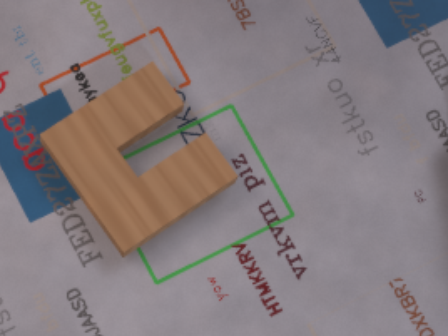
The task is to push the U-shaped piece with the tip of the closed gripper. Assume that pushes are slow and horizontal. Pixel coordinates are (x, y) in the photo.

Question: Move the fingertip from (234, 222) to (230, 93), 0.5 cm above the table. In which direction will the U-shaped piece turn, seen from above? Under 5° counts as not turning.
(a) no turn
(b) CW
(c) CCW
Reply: c
